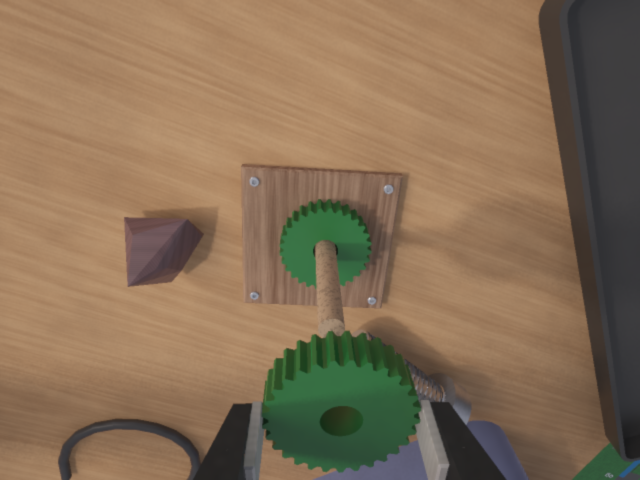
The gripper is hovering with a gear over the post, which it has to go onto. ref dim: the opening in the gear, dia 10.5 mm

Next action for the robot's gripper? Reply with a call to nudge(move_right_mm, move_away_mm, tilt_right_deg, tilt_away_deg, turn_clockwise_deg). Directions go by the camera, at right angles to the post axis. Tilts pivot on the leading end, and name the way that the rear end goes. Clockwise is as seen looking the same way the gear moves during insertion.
nudge(-0.6, -0.6, -1, 0, 0)
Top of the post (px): [331, 329]
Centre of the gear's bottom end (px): [338, 388]
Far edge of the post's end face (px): [332, 340]
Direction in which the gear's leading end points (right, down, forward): [-0.03, -0.46, 0.89]
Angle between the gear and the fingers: 1°
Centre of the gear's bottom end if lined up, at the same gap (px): [336, 386]
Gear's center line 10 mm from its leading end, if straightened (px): [340, 419]
